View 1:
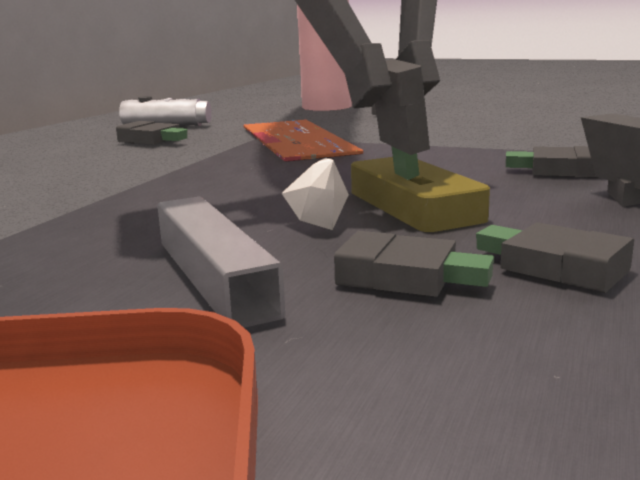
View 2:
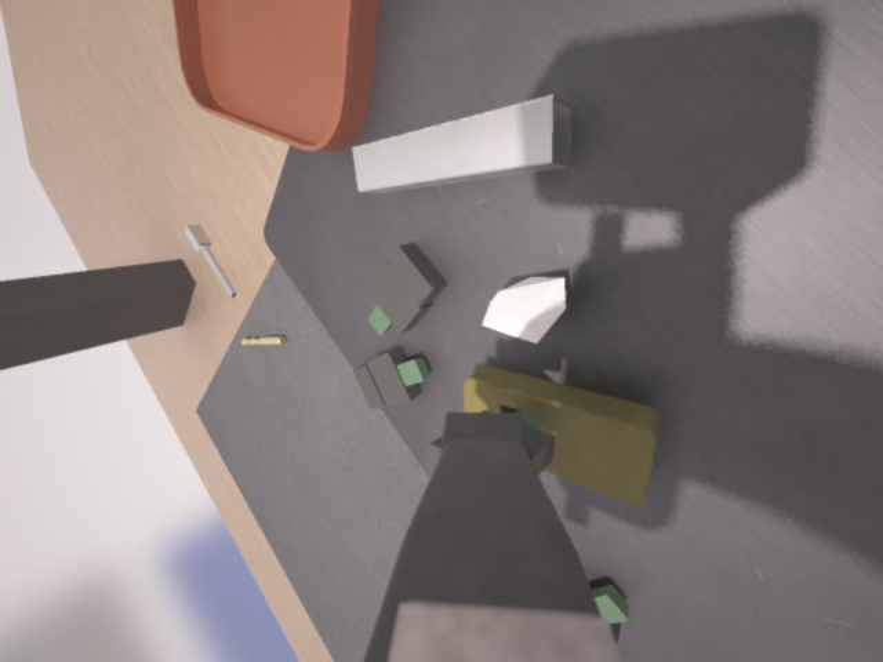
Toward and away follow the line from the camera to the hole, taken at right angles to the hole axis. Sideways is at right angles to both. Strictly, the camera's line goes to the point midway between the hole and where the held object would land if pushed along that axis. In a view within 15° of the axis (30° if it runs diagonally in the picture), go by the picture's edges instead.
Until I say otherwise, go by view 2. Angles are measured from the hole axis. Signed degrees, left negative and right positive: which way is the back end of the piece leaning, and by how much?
-7.2°

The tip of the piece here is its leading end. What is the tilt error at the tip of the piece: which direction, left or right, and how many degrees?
Right, 7.2°

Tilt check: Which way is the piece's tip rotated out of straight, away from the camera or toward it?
The tip is rotated 6.7° away from the camera.

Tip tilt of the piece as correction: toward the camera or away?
As correction, the tip should be tilted 6.7° toward the camera.

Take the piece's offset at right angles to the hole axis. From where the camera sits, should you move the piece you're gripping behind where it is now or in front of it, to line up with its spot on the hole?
Behind

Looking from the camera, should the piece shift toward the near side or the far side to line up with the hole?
Far side

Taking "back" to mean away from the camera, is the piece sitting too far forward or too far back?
too far forward

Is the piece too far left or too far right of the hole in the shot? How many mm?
Right, 7.1 mm
